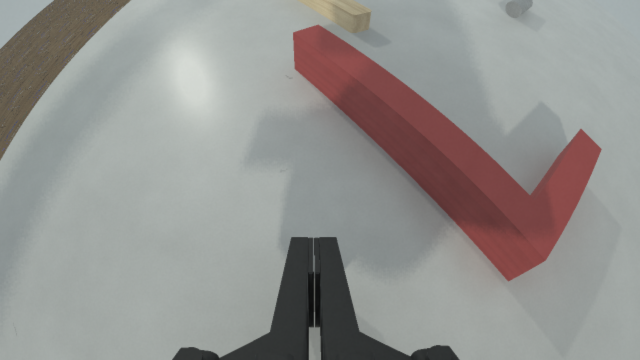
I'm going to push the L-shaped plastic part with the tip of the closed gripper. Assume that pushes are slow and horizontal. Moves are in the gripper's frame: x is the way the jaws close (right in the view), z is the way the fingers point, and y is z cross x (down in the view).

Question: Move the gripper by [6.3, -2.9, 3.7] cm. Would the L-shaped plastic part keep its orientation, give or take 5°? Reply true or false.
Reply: true

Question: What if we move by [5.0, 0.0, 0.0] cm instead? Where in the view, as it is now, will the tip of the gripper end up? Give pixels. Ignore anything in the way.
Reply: [457, 257]
